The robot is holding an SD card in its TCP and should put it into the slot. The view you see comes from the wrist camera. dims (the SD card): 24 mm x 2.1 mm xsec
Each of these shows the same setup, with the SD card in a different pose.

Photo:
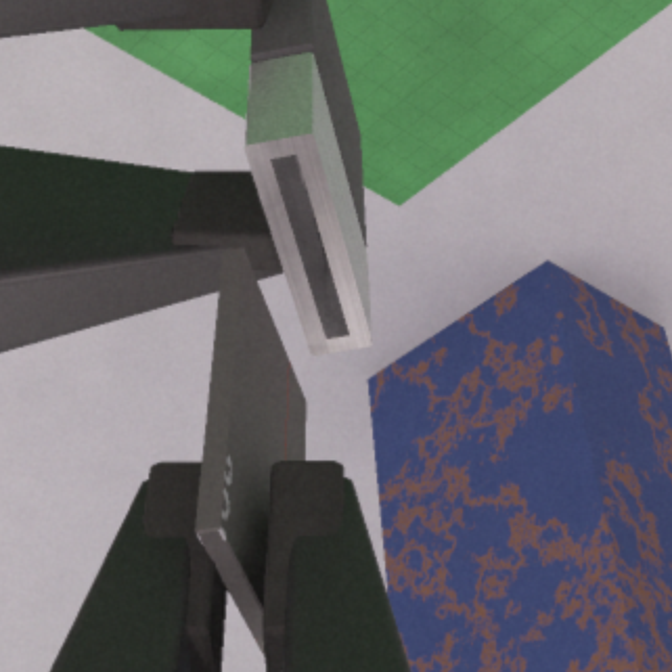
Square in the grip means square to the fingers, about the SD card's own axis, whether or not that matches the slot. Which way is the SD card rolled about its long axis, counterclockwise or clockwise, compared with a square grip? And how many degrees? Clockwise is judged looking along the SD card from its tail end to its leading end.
13 degrees counterclockwise

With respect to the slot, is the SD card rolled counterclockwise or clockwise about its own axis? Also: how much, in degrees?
2 degrees counterclockwise

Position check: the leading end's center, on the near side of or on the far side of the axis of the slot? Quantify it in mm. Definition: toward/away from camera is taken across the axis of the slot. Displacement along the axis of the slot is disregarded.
10.1 mm to the far side

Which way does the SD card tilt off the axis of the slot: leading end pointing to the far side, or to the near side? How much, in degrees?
3 degrees to the near side
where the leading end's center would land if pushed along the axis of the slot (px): (267, 324)

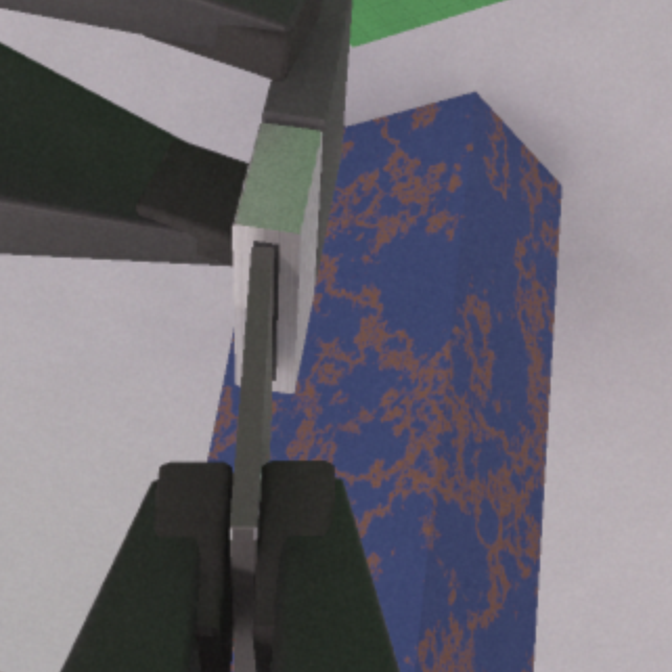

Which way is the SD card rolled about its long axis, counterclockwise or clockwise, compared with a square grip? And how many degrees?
3 degrees clockwise

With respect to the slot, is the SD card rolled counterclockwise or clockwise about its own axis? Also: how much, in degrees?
1 degree counterclockwise

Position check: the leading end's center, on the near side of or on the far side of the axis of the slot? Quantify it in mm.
0.1 mm to the near side

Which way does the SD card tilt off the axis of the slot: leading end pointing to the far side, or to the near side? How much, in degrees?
9 degrees to the far side
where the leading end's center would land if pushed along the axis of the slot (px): (265, 315)

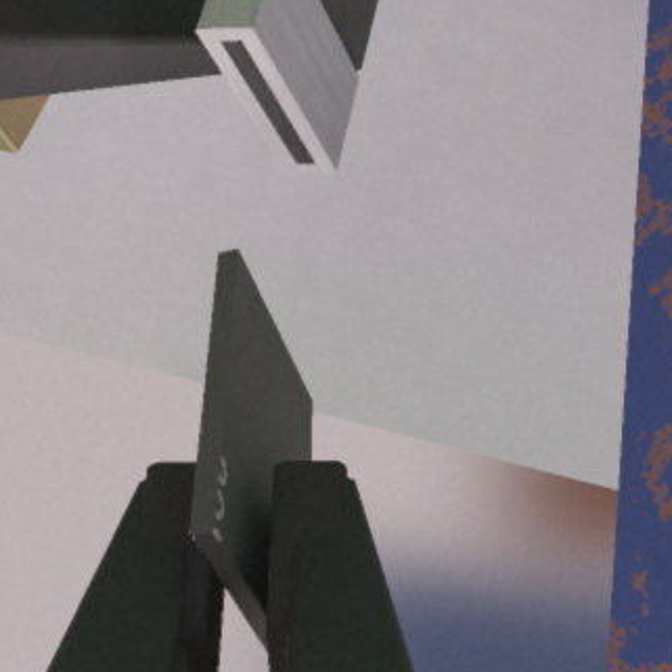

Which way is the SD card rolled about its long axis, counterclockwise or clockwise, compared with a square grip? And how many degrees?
16 degrees counterclockwise

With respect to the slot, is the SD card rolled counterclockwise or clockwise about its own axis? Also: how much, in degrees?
1 degree counterclockwise

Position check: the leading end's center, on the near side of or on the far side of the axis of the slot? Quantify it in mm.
0.3 mm to the far side

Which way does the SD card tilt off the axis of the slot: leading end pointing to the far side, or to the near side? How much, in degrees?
21 degrees to the far side
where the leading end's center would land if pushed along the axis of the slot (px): (321, 121)

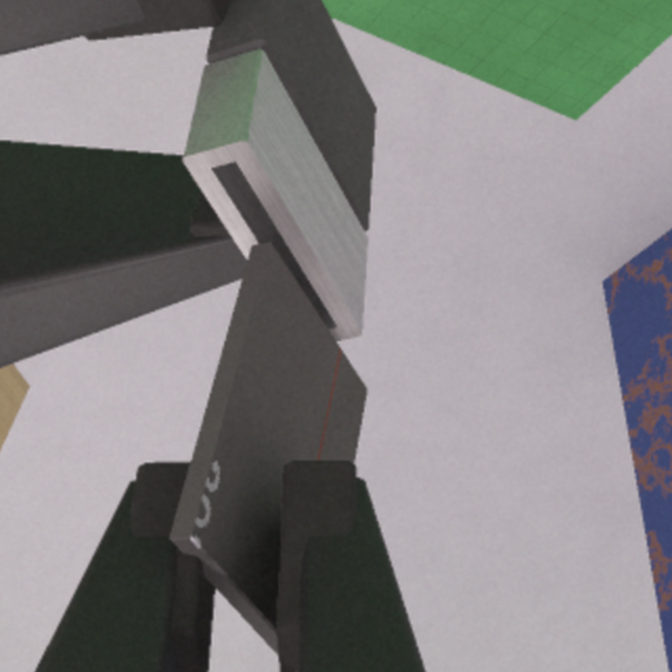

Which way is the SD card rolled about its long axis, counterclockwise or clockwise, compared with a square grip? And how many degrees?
23 degrees counterclockwise

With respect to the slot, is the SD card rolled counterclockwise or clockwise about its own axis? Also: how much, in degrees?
1 degree counterclockwise

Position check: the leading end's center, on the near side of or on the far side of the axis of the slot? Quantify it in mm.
8.6 mm to the far side

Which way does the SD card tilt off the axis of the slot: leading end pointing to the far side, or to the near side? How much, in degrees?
3 degrees to the near side
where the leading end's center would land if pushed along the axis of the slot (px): (313, 314)

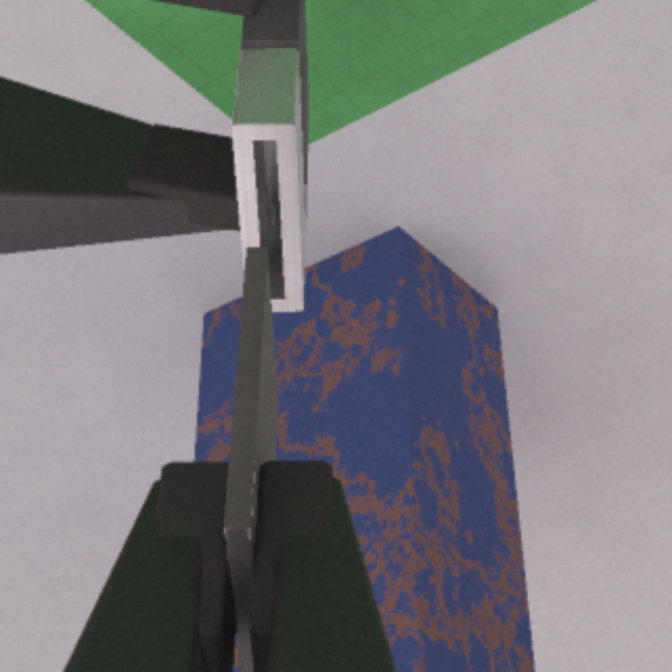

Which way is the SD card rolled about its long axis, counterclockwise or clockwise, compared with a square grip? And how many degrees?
0 degrees

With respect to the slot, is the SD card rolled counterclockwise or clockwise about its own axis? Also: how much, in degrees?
0 degrees

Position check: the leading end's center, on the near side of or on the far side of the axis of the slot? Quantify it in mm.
0.0 mm

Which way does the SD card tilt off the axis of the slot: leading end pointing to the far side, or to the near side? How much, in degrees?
0 degrees
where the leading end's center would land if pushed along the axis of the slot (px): (269, 223)

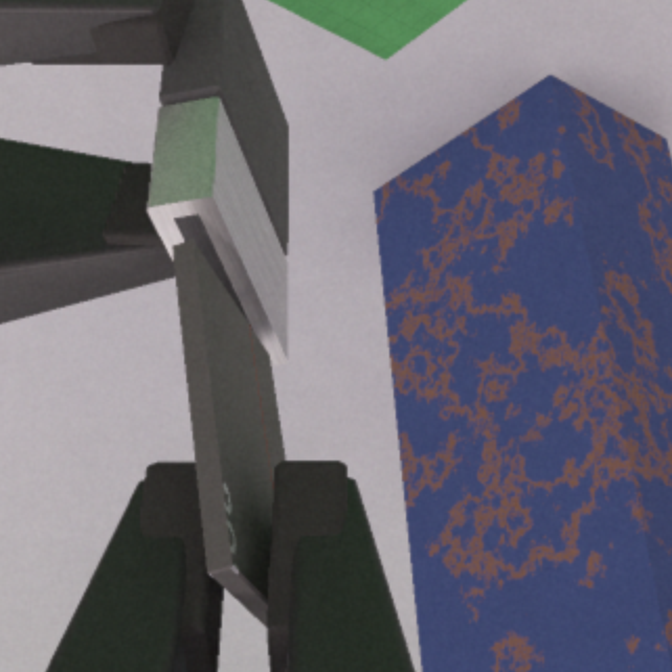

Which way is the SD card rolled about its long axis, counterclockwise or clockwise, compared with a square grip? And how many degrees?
14 degrees counterclockwise

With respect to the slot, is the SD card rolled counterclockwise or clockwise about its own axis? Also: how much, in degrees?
3 degrees counterclockwise

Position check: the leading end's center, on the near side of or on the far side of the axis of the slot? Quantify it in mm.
1.9 mm to the near side

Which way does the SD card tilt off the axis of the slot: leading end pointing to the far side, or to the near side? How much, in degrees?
4 degrees to the near side
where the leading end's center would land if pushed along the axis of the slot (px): (225, 280)

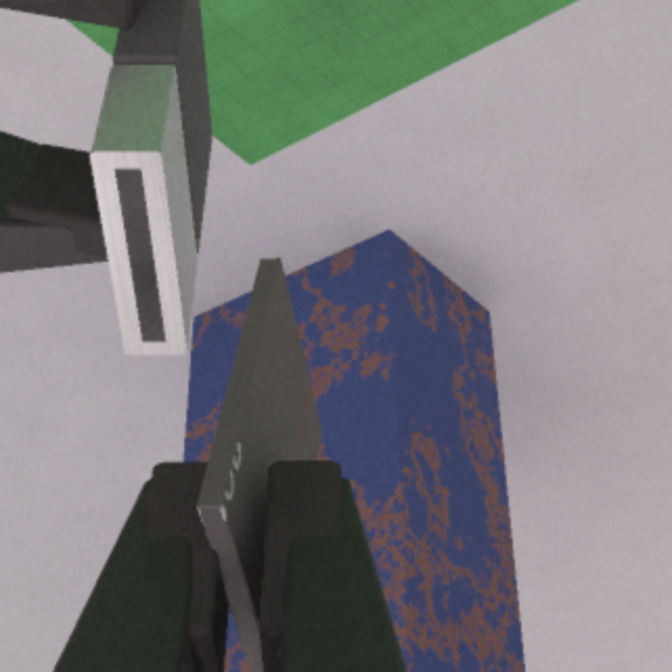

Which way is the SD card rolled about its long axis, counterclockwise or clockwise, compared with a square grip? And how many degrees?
9 degrees counterclockwise

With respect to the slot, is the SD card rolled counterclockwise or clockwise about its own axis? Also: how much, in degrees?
9 degrees counterclockwise

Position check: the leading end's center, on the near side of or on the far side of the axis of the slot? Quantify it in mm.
7.7 mm to the far side

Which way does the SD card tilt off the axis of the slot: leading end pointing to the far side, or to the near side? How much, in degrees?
5 degrees to the far side
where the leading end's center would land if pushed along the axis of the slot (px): (293, 326)

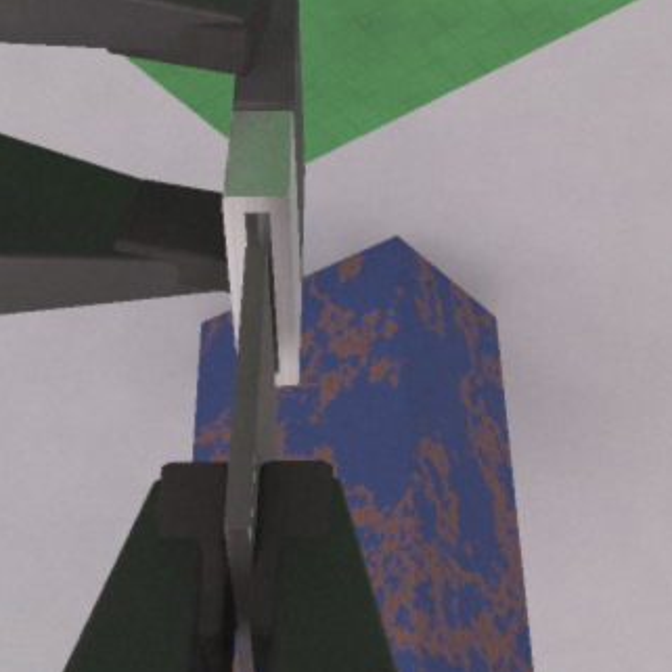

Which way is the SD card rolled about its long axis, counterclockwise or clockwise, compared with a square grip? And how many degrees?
0 degrees

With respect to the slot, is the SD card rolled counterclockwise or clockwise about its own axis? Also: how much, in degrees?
0 degrees

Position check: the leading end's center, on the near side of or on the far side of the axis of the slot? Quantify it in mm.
0.1 mm to the near side

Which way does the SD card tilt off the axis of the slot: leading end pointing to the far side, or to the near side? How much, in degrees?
0 degrees
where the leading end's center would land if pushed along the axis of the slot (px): (264, 296)
